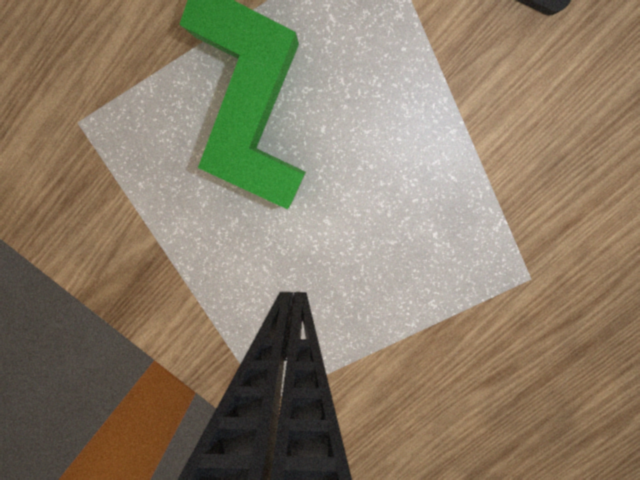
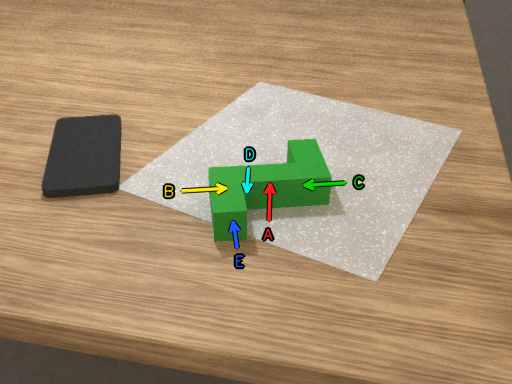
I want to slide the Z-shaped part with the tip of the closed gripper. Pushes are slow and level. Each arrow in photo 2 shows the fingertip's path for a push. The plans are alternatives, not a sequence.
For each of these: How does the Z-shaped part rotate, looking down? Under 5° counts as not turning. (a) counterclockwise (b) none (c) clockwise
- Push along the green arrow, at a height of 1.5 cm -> b
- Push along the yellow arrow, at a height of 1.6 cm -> b
